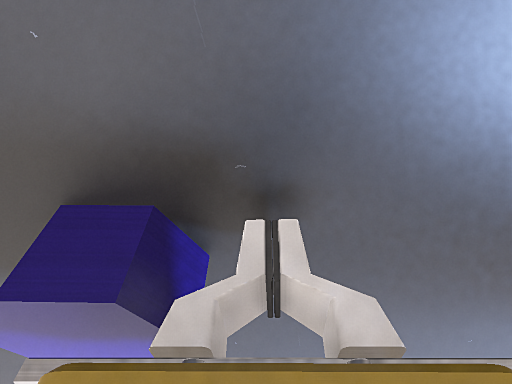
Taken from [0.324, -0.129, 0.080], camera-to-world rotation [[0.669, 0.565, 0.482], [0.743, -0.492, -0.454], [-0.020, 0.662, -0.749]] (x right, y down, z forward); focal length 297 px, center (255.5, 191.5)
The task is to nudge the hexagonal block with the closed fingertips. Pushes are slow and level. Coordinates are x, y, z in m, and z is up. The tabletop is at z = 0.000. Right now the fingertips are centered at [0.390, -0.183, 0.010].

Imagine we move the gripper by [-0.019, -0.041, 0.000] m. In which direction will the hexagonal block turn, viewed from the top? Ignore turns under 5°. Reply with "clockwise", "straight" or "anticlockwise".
straight
